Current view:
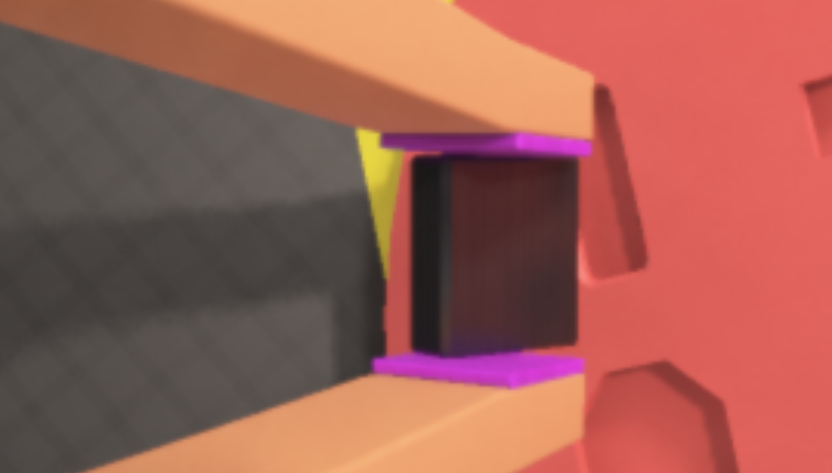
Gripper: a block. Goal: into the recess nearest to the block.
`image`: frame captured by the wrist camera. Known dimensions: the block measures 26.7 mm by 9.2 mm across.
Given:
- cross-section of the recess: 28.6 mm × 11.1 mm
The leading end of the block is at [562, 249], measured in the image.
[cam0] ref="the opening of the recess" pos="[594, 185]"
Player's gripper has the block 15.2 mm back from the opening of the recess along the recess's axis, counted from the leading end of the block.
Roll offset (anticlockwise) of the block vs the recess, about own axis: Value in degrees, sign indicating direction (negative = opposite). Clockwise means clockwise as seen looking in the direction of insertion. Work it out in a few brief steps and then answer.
Across its leading end, its midline runs from [561, 336] to [562, 162]
Matched to the recess, that would run from [576, 335] to [547, 165]
So it's rolled about 15° clockwise
Final answer: -15
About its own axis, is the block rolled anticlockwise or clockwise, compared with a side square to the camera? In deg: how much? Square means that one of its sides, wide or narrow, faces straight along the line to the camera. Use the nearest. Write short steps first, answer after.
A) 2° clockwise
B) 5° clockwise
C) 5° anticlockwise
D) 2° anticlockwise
Across its leading end, its midline runs from [561, 336] to [562, 162]
Square to the camera, that would run from [566, 336] to [557, 162]
So it's rolled about 5° clockwise
Final answer: B
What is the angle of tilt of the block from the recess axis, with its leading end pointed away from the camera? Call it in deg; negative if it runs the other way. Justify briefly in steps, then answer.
If it were straight, the block would be seen about 31° from end-on
It's seen about 50° from end-on
Its back end leans 50 - 31 = 19° further from the camera, so its leading end points nearer to the camera
Final answer: -19
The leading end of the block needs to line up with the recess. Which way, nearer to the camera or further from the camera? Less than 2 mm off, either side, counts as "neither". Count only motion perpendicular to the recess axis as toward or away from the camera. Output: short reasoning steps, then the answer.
Leading end at [562, 249], recess at [594, 185]
Gap along the axis ≈ 15.2 mm
Pushed straight in, it lands at [613, 245]
Its miss has a component of 16.8 px nearer to the camera
Scale that way ≈ 5.72 px/mm
Offset = 16.8 / 5.72 = 2.9 mm
Final answer: Further
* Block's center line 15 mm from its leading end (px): [477, 254]
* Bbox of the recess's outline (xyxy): [545, 85, 646, 284]
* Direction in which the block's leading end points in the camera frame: [0.79, 0.00, 0.62]
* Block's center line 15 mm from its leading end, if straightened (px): [503, 254]
